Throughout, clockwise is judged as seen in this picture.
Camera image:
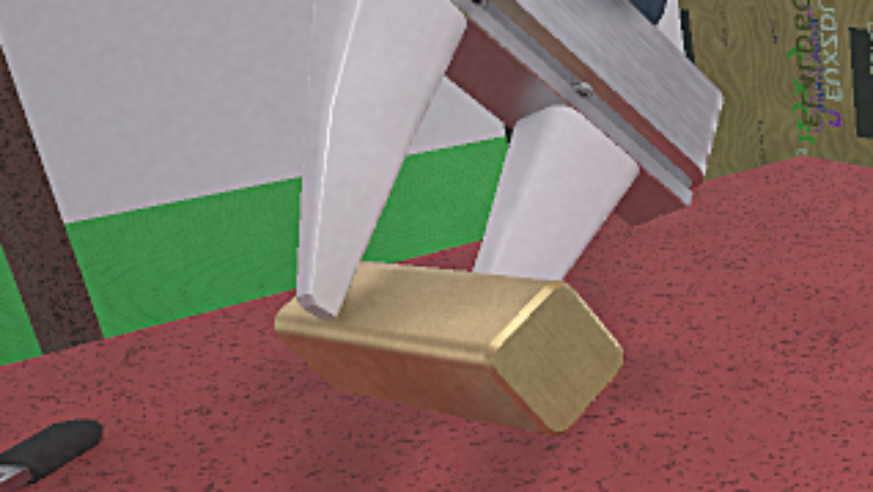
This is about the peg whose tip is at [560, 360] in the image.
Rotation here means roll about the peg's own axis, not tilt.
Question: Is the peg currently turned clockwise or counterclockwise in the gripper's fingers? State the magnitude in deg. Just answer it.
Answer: Clockwise, 14 degrees
